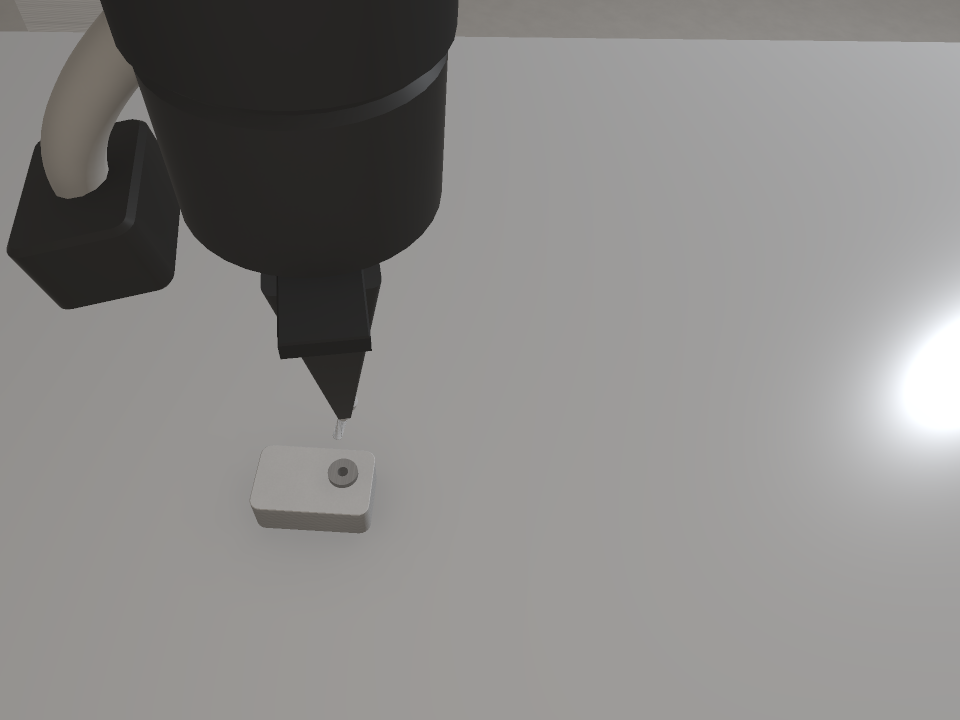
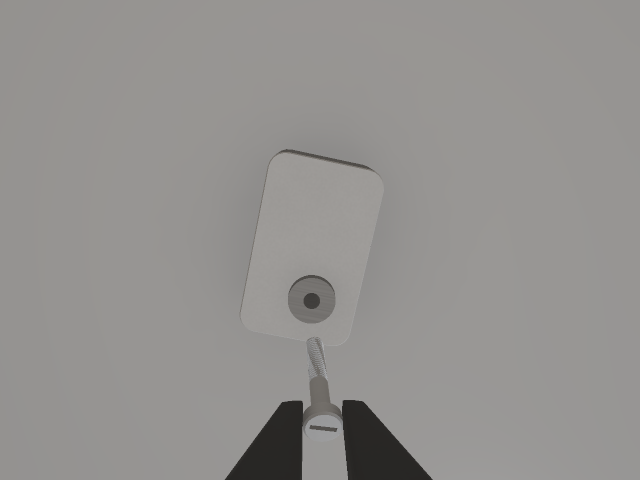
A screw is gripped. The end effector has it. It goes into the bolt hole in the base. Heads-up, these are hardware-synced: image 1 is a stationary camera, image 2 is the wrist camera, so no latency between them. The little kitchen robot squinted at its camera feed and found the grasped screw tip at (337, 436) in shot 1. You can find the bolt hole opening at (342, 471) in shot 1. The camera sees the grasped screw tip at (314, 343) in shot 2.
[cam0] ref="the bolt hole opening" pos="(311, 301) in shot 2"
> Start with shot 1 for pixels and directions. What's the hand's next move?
Swing the screw's rear end 15 degrees to the left and 2 degrees toward the viewer, pivoting on its tip. Then guide it straight in.
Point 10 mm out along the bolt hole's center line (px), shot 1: (341, 461)
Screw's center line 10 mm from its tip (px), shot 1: (341, 422)
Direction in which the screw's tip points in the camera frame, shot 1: [-0.32, 0.65, 0.69]
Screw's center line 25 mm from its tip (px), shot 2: (323, 425)
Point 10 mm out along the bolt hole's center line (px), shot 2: (312, 312)
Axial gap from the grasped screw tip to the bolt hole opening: 30.8 mm
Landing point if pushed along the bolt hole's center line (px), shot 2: (313, 300)
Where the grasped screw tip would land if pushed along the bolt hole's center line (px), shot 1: (342, 470)
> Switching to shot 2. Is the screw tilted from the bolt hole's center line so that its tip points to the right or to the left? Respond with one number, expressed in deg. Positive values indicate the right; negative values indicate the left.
-3
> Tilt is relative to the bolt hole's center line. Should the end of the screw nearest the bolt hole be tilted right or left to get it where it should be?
right
